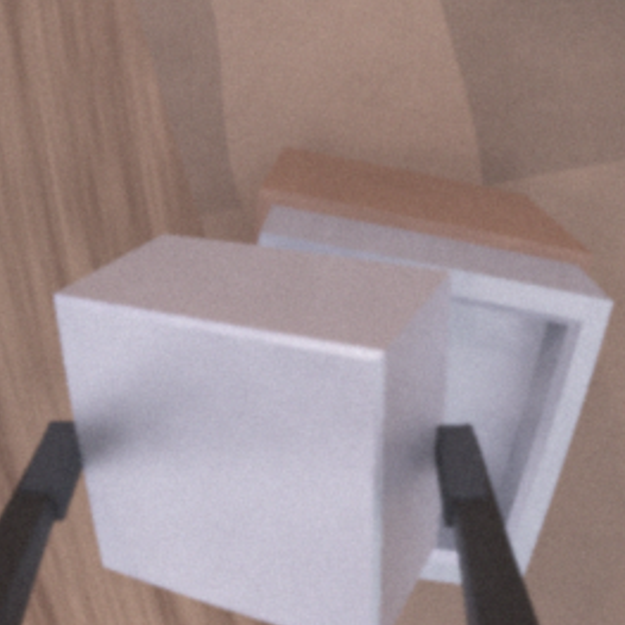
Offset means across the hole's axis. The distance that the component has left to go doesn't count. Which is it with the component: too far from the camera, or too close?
Too close to the camera, 15.4 mm.
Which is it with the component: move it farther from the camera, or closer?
Move it farther from the camera, 15.4 mm.
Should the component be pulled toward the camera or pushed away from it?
pushed
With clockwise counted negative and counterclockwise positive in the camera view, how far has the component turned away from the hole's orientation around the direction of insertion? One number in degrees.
+11°
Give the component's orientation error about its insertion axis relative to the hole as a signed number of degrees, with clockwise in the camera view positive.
-11°
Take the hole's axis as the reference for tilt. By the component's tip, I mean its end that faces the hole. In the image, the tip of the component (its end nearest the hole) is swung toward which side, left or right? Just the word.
right
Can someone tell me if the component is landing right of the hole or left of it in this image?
It's landing left of it.
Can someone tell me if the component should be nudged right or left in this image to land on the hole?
It should be nudged right.
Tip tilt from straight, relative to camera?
5° toward the camera.
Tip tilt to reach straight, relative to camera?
5° away from the camera.
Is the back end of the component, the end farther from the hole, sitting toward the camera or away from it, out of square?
Away from it
